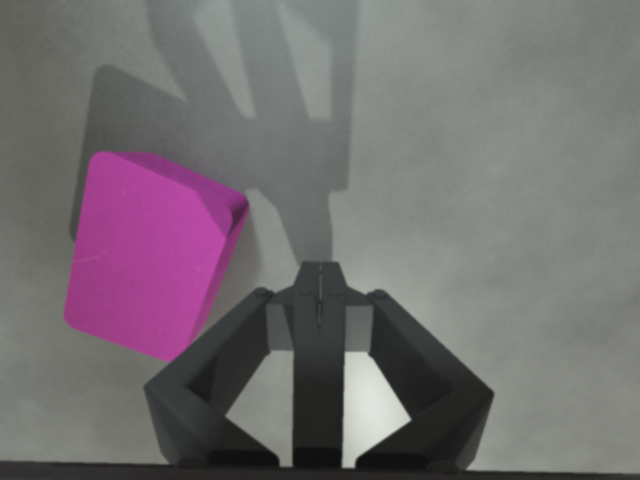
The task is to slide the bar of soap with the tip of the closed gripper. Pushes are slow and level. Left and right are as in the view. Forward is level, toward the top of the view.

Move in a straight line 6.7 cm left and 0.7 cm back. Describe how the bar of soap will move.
It slides, and turns clockwise by about 20° (seen from above).
